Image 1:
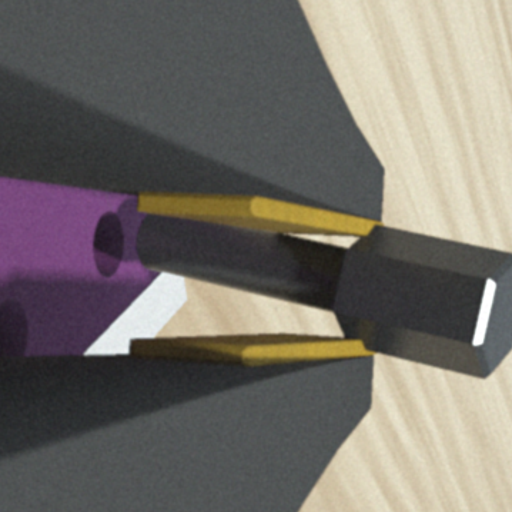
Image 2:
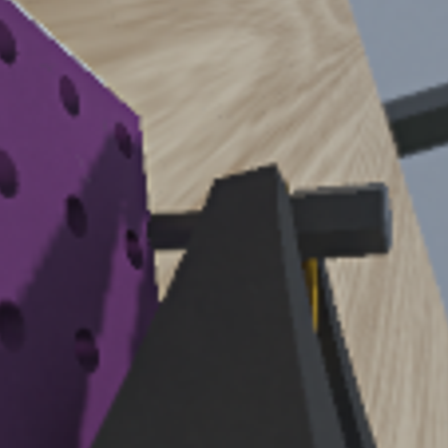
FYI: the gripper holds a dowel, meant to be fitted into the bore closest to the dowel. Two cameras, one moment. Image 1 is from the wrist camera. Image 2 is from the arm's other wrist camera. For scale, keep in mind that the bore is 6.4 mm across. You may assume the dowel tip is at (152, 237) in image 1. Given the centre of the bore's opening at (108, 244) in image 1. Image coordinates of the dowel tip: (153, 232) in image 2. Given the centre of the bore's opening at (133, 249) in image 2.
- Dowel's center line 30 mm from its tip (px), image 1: (432, 301)
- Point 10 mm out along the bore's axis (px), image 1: (204, 249)
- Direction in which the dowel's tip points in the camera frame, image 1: [-0.91, -0.20, 0.37]
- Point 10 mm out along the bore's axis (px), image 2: (191, 235)
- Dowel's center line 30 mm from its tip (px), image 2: (342, 221)
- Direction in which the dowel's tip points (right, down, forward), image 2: [-0.97, 0.11, 0.20]
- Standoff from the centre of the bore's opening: 4 mm
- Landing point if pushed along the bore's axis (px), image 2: (132, 237)
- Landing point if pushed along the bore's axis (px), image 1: (118, 235)
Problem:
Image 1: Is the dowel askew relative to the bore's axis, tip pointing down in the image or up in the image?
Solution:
Up
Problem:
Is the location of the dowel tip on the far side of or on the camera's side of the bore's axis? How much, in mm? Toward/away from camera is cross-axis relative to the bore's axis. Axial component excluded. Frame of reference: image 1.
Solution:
Far side, 2 mm
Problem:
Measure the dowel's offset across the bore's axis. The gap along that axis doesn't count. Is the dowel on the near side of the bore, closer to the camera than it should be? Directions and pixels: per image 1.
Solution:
No
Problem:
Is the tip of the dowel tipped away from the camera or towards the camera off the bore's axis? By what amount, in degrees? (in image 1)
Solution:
Away, 6.8°
